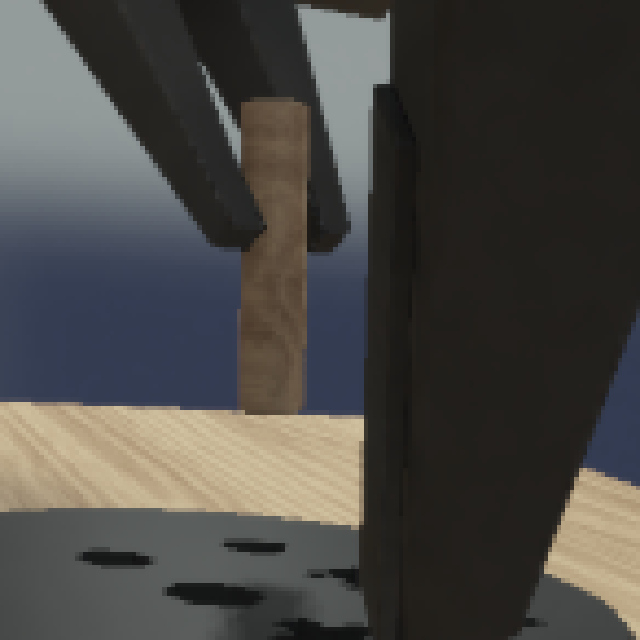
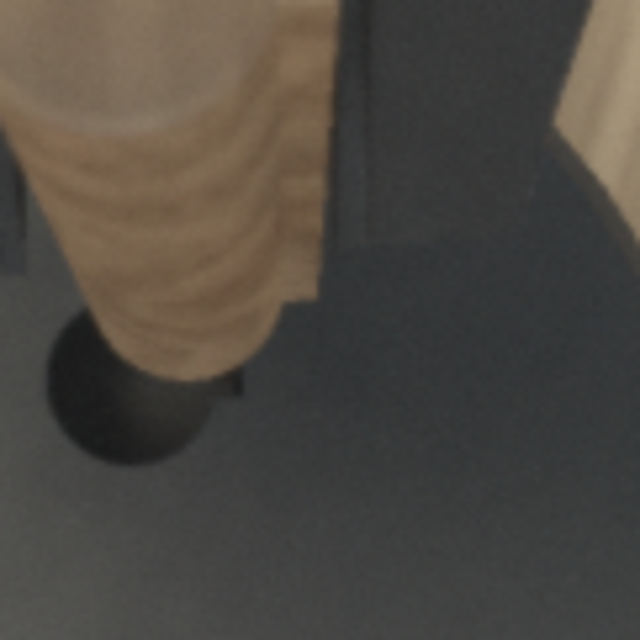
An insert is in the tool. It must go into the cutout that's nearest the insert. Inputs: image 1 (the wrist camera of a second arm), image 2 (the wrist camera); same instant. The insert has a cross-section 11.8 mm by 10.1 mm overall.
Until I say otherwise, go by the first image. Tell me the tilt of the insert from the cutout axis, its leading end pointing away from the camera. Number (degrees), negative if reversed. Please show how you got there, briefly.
If it were straight, the insert would be seen about 83° from end-on
It's seen about 84° from end-on
Its upper end leans 84 - 83 = 1° farther from the camera, so its leading end points closer to the camera
Answer: -1
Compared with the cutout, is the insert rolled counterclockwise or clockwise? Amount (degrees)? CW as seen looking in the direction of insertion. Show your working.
Across its leading end, its midline runs from (244, 414) to (294, 410)
Matched to the cutout, that would run from (244, 414) to (294, 410)
So it's rolled about 0°
Answer: 0 degrees
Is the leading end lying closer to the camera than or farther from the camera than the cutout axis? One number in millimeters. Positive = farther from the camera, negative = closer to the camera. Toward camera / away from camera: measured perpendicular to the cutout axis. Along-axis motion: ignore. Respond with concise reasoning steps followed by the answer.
Leading end at (269, 412), cutout at (253, 546)
Gap along the axis ≈ 21.8 mm
Pushed straight in, it lands at (258, 541)
Its miss has a component of 5.4 px farther from the camera
Scale that way ≈ 1.17 px/mm
Offset = 5.4 / 1.17 = 4.6 mm
Answer: 4.6
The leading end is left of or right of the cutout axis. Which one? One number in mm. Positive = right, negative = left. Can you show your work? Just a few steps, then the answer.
Leading end at (269, 412), cutout at (253, 546)
Gap along the axis ≈ 21.8 mm
Pushed straight in, it lands at (258, 541)
Its miss has a component of 4.8 px right
Scale that way ≈ 5.96 px/mm
Offset = 4.8 / 5.96 = 0.8 mm
Answer: 0.8
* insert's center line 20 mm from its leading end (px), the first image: (270, 290)
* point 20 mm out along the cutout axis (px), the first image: (263, 426)
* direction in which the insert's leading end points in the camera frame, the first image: [0.00, 0.98, 0.18]
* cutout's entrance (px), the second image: (130, 379)
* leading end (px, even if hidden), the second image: (187, 284)
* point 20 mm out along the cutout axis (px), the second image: (122, 348)
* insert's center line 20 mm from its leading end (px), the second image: (166, 197)
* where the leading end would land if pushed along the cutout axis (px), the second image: (186, 329)
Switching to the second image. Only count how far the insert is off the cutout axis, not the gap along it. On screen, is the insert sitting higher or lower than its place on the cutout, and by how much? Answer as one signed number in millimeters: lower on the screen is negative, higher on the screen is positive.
+3.1 mm
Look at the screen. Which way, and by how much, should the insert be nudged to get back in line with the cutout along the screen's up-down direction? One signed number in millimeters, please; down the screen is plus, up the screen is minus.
+3.1 mm
